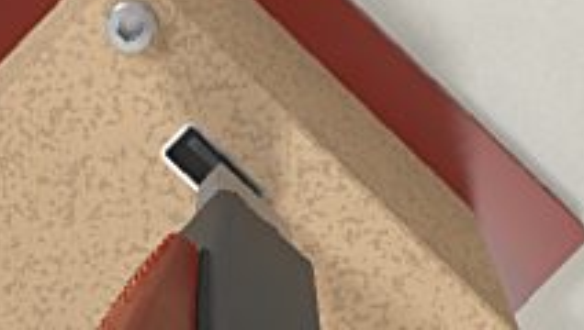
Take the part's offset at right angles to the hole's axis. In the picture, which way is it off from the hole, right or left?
right
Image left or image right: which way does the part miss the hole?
Image right
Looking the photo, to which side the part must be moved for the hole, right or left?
Left
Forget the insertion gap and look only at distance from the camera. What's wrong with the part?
Too far from the camera.
